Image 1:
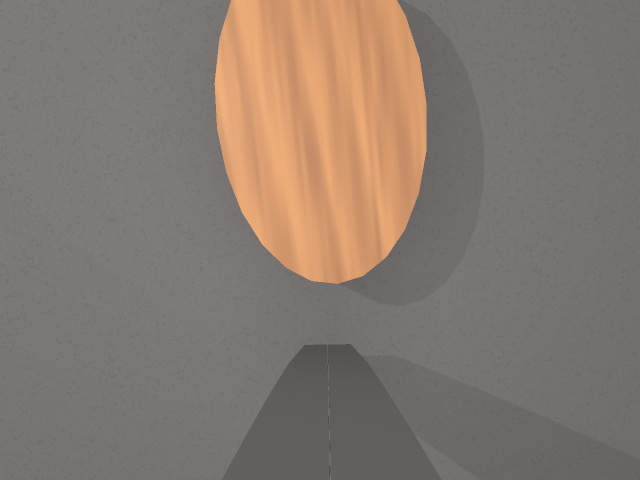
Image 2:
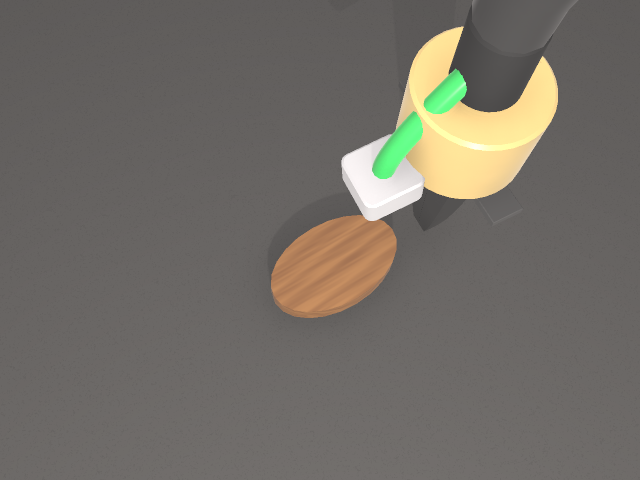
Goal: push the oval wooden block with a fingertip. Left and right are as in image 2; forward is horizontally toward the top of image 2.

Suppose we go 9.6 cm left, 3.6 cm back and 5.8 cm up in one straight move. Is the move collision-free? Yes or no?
Yes
